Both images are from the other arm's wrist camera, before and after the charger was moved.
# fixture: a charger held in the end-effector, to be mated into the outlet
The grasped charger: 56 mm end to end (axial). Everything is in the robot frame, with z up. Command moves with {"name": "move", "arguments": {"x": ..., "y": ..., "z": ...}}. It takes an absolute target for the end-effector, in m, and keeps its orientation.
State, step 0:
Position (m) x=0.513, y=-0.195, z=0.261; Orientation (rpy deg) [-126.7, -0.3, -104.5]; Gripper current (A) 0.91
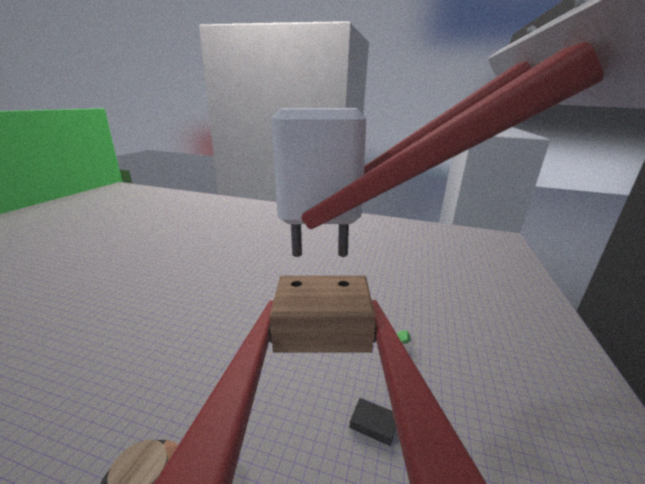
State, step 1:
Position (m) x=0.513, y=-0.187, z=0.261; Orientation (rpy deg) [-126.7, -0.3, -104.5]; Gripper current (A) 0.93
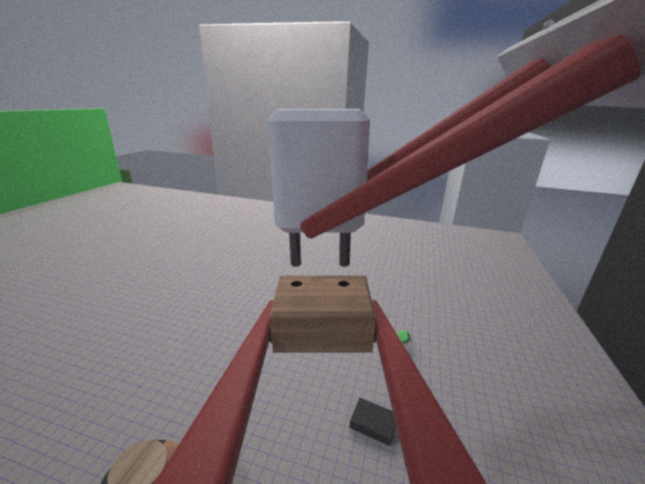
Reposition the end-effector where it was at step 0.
{"name": "move", "arguments": {"x": 0.513, "y": -0.195, "z": 0.261}}
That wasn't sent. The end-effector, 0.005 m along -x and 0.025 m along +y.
{"name": "move", "arguments": {"x": 0.508, "y": -0.162, "z": 0.261}}
